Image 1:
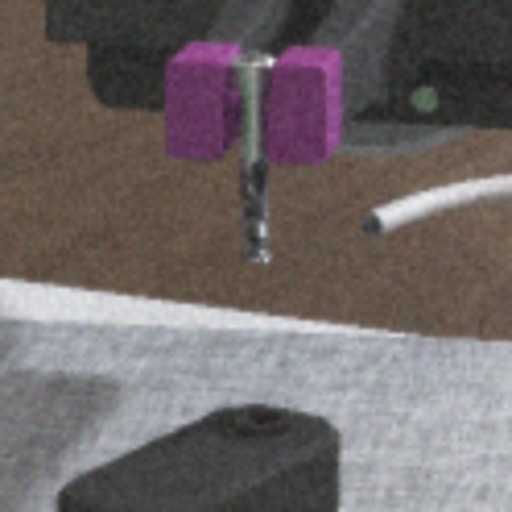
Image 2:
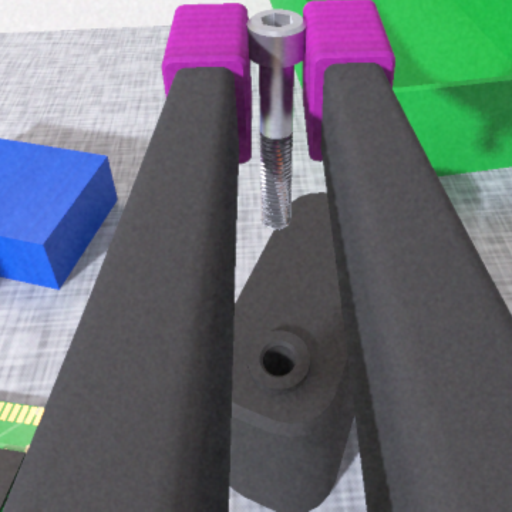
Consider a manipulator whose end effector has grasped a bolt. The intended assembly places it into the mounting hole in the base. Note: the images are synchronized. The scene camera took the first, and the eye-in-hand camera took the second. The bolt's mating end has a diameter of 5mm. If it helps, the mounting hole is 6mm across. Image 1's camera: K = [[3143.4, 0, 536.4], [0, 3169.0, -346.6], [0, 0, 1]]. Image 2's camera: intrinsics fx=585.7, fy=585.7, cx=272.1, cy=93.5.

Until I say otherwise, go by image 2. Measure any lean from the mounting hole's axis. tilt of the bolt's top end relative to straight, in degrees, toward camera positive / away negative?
-3°

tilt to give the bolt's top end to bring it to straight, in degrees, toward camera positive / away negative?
+3°

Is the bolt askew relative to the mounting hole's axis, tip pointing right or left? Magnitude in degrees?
1° left

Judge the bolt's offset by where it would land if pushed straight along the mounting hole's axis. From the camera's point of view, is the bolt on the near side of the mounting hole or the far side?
The far side.

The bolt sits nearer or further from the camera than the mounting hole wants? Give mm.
Further, 6.1 mm.
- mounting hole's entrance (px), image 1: (262, 416)
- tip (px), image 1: (256, 258)
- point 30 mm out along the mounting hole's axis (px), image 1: (264, 247)
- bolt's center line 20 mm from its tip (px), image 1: (253, 145)
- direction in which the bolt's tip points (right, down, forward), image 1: [0.01, 0.99, 0.15]
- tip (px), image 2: (275, 219)
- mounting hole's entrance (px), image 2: (279, 358)
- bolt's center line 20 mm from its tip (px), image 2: (276, 117)
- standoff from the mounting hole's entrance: 29.9 mm
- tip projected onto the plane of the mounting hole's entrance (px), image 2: (278, 328)
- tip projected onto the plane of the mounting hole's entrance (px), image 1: (254, 428)

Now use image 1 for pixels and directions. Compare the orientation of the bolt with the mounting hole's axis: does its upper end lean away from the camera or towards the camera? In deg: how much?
3° towards

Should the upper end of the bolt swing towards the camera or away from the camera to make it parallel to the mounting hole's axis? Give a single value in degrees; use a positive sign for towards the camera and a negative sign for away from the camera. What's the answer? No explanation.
-3
